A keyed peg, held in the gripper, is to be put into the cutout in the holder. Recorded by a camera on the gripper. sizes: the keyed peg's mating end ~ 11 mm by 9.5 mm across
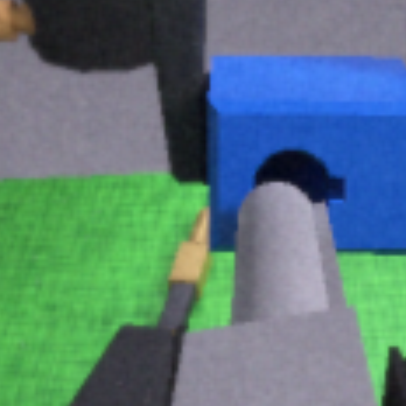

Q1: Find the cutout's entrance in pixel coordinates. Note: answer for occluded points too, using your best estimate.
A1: [291, 188]
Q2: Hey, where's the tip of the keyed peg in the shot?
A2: [276, 220]
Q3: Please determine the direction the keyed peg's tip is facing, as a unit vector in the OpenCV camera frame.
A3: [0.07, -0.12, 0.99]
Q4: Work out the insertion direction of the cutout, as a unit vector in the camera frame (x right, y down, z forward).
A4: [0.05, -0.21, 0.98]
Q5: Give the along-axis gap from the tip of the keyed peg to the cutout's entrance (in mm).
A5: 4.5 mm
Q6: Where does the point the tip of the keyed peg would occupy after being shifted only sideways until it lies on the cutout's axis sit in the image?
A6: [293, 200]
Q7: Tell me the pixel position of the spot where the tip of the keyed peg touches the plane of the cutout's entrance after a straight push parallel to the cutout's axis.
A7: [275, 208]
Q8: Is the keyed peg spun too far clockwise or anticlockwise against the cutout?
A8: anticlockwise
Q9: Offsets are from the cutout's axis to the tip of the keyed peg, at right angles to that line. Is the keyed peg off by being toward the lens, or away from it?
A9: Away from the lens, 2.3 mm.
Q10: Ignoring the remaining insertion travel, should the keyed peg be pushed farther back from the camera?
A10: No.
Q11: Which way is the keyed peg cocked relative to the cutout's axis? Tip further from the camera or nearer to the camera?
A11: further
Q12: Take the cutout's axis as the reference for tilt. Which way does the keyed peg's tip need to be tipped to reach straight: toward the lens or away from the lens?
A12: Toward the lens, by 6°.
